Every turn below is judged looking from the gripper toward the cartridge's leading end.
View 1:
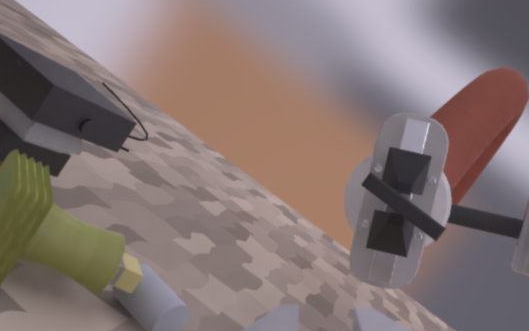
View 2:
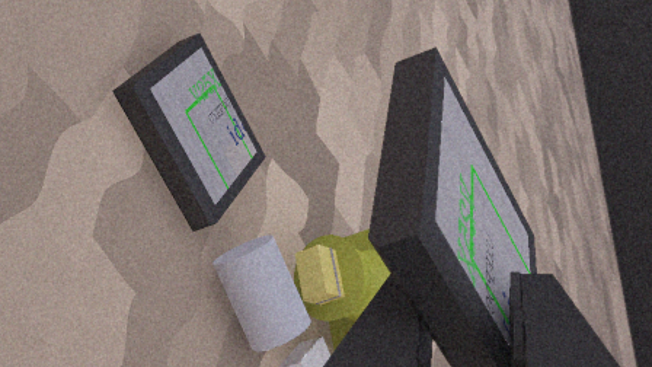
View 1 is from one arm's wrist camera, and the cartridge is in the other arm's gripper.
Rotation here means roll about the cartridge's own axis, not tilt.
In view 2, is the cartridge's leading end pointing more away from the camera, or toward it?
away
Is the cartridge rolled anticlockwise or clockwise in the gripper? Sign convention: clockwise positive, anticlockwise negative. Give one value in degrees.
-24
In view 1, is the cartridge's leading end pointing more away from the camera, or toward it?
toward
